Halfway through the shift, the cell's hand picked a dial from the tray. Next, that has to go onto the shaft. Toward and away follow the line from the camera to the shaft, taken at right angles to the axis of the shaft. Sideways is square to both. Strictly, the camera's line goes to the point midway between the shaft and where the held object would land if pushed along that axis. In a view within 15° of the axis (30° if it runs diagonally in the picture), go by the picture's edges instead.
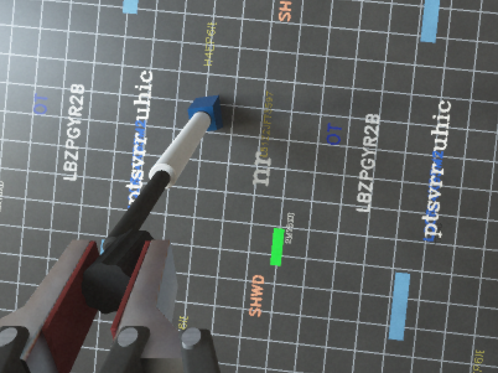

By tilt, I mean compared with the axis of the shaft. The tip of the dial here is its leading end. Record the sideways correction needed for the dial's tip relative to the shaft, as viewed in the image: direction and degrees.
Left, 6°
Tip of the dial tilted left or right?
Right
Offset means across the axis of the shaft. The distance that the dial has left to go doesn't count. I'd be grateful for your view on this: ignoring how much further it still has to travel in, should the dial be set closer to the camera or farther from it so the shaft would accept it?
farther
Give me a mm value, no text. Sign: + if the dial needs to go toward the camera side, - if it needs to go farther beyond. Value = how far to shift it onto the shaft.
-5
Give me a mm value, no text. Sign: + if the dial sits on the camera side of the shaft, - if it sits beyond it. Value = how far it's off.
5
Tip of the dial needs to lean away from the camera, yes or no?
No
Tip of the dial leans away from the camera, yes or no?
Yes
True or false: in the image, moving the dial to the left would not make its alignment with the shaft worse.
True
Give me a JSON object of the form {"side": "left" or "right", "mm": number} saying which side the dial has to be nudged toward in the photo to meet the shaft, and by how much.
{"side": "left", "mm": 7}
